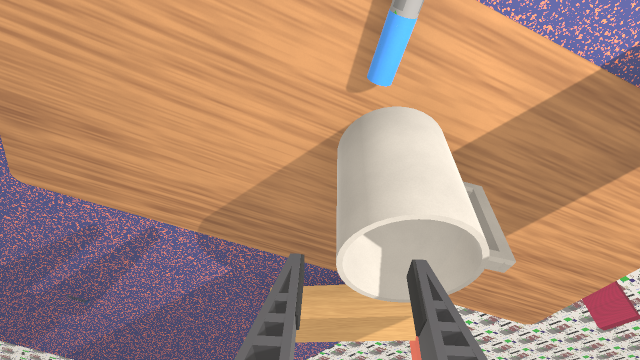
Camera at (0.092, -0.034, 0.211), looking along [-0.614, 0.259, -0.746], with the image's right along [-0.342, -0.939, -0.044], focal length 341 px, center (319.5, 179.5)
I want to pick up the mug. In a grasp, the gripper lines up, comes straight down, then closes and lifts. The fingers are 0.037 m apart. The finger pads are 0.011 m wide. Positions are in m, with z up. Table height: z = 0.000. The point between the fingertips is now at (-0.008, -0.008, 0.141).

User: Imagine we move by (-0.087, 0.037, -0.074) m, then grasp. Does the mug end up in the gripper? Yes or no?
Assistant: No

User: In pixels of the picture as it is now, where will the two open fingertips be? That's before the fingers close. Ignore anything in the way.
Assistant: (309, 252) and (362, 254)

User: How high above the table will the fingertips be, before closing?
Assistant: 0.067 m
